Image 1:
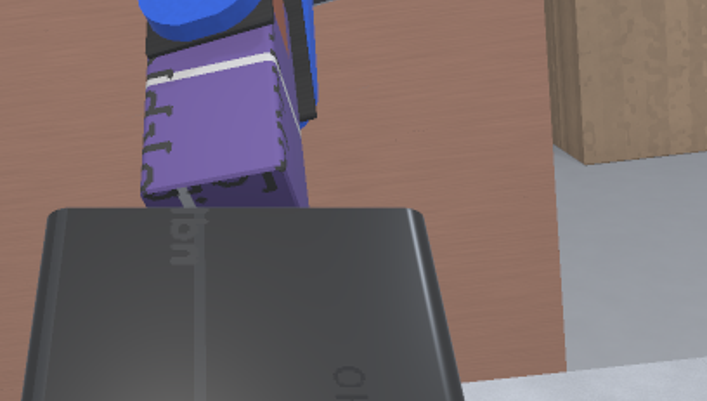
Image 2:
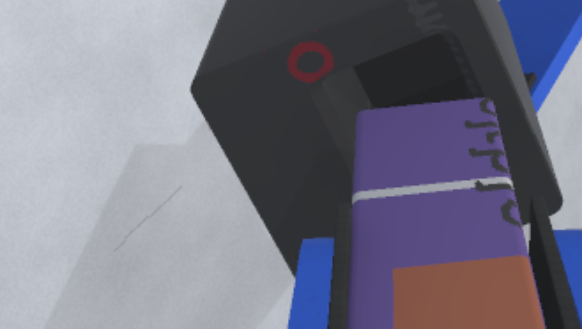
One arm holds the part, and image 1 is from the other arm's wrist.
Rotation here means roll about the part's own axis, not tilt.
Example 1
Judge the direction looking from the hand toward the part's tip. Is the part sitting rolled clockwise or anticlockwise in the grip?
anticlockwise
